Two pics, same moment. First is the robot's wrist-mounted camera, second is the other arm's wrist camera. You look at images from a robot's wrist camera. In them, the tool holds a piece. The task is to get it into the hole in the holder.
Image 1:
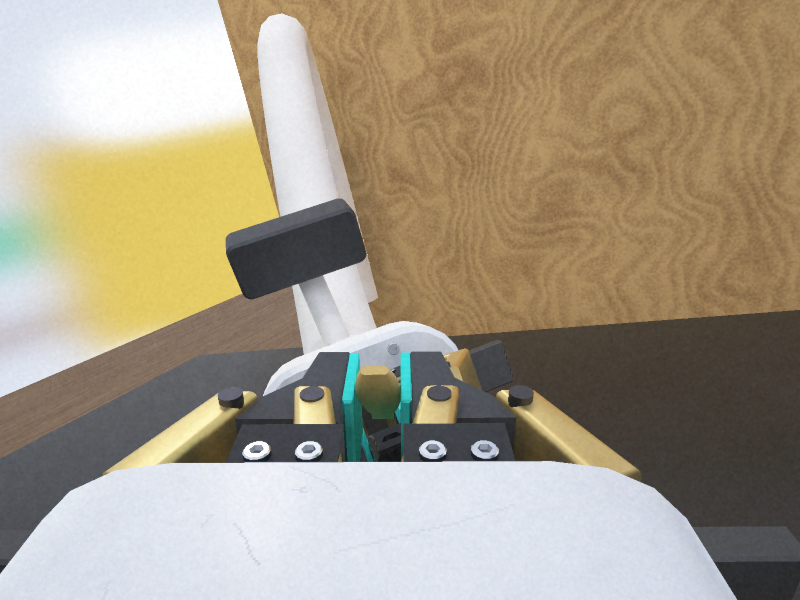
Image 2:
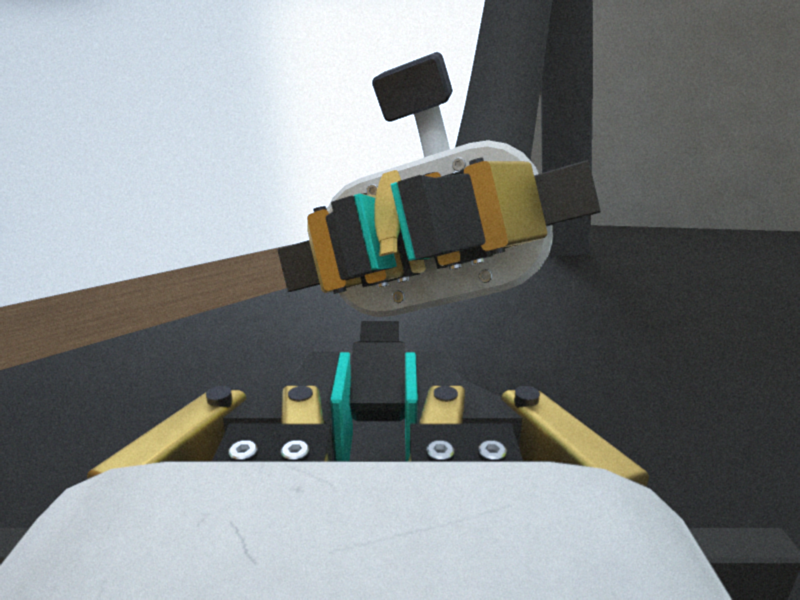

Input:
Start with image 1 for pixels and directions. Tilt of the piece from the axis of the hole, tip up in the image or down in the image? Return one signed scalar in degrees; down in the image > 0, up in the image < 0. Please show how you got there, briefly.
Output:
Tip at x=383, y=417
30 mm back along its center line: x=375, y=375
If it were straight, that would be at x=378, y=377
The difference has a component of 2.1 px up in the image
At about 5.07 px/mm, that's 2.1 / 5.07 = 0.4 mm
Its tail end leans asin(0.4 / 30) = 1° that way, so its tip points down in the image
So: 1

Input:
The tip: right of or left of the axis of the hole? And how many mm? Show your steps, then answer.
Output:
Tip at x=383, y=417, hole at x=391, y=436
Gap along the axis ≈ 24.7 mm
Pushed straight in, it lands at x=386, y=439
Its miss has a component of 4.6 px left
Scale that way ≈ 3.58 px/mm
Offset = 4.6 / 3.58 = 1.3 mm
So: Left, 1.3 mm

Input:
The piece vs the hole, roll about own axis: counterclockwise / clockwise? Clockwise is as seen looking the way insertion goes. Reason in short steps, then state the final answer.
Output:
Across its tip, its midline runs from x=372, y=417 to x=394, y=416
Matched to the hole, that would run from x=373, y=421 to x=393, y=413
So it's rolled about 22° clockwise
So: Clockwise

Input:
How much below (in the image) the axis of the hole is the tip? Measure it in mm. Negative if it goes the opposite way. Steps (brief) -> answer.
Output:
Tip at x=383, y=417, hole at x=391, y=436
Gap along the axis ≈ 24.7 mm
Pushed straight in, it lands at x=386, y=439
Its miss has a component of 2.9 px down in the image
Scale that way ≈ 3.61 px/mm
Offset = 2.9 / 3.61 = 0.8 mm
So: 0.8
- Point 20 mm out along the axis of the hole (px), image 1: x=389, y=418
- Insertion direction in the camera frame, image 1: [0.01, 0.44, 0.90]
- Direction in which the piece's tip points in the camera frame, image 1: [0.02, 0.46, 0.89]
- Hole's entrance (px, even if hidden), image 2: x=380, y=326
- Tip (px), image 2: x=387, y=253
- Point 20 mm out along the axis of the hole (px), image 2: x=381, y=265
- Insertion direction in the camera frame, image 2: [0.00, 0.80, -0.60]
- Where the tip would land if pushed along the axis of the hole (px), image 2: x=386, y=327
